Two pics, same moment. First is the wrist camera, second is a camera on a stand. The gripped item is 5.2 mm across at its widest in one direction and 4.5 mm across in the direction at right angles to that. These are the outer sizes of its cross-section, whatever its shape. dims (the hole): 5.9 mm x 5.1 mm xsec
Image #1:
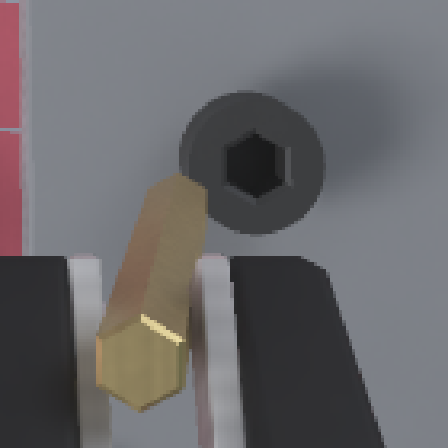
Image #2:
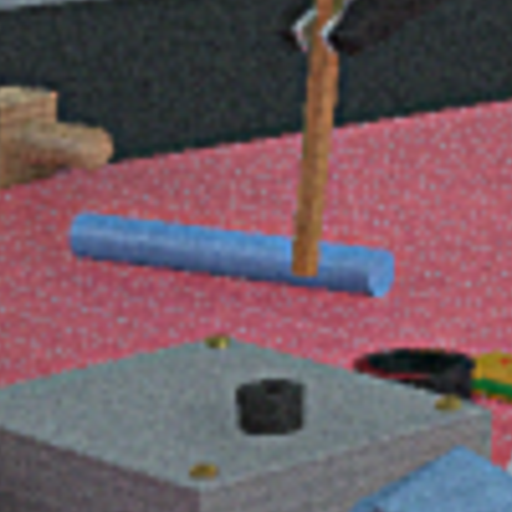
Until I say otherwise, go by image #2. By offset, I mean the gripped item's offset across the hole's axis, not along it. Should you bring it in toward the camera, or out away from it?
Out away from it

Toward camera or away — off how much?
7.6 mm toward the camera.

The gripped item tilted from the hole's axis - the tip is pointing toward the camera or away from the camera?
away

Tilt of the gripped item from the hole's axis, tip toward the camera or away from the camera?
away

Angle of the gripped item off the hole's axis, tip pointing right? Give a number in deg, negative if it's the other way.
-5

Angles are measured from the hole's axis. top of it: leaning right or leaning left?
right
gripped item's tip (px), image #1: [177, 204]
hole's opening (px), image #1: [256, 167]
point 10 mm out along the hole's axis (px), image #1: [274, 183]
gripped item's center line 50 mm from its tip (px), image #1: [144, 344]
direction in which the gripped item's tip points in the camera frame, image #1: [0.19, -0.04, 0.98]
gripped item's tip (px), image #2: [303, 273]
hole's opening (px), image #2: [270, 388]
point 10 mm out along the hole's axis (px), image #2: [270, 335]
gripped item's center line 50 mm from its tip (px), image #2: [329, 8]
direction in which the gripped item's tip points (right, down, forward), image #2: [-0.14, 0.96, 0.24]
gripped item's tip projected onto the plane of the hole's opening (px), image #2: [304, 398]
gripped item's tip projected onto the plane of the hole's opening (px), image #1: [148, 164]

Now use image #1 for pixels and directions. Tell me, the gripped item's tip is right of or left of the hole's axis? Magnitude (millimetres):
left, 9.7 mm

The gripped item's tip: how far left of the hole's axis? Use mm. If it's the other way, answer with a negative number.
+9.7
